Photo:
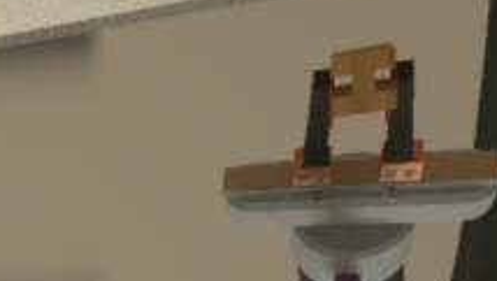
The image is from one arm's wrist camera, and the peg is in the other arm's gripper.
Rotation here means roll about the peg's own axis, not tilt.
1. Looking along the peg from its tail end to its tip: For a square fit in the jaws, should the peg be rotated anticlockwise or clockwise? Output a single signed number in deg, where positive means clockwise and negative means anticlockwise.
-4
